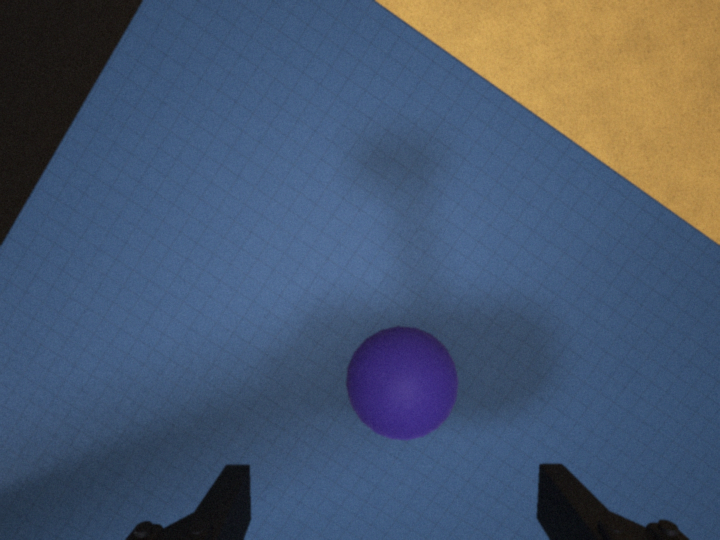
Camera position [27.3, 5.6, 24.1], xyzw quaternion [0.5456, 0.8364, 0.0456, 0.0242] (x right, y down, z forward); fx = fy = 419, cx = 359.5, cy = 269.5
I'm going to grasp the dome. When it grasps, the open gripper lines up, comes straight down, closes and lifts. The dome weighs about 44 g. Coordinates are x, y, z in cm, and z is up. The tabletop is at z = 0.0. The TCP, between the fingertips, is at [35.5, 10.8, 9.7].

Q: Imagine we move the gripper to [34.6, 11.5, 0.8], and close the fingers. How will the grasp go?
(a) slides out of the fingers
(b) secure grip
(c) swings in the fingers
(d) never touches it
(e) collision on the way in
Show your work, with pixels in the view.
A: Open fingertips: [308, 385] and [490, 385]
Their height above the table: 0.8 cm
Way in: clear.
The fingers overlap it by 2.5 cm from their tips.
Width at the pads: 6.3 cm
Once gripped, the pads press on it about 15° from head-on.
Weight: about 44 g
Center of mass: [403, 388], 0.0 cm horizontally from the middle of where it's gripped
The pads can hold that.
Answer: b

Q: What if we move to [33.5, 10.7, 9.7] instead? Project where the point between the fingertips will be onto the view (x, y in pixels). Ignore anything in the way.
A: [416, 443]

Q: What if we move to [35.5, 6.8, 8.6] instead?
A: [297, 435]
